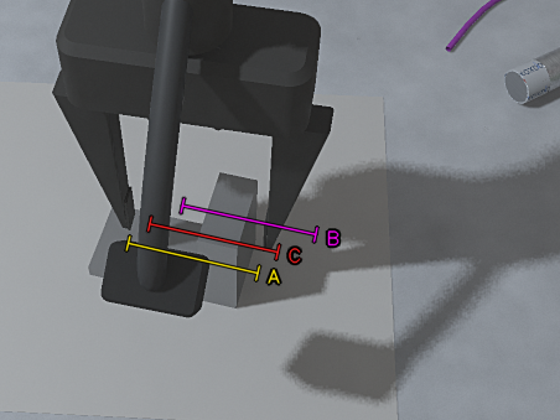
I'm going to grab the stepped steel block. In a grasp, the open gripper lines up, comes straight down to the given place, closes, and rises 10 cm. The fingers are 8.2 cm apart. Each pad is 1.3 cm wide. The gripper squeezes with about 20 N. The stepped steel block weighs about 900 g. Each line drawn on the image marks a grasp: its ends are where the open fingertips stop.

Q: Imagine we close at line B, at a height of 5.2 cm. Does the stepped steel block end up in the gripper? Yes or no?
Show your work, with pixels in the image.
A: Open fingertips: (182, 205) and (315, 234)
Way in: clear.
The fingers overlap it by 1.8 cm from their tips.
Width at the pads: 2.3 cm
Once gripped, the pads press on it head-on.
Weight: about 900 g
Center of mass: (206, 244), 1.6 cm horizontally from the middle of where it's gripped
The pads can hold that.
Answer: Yes
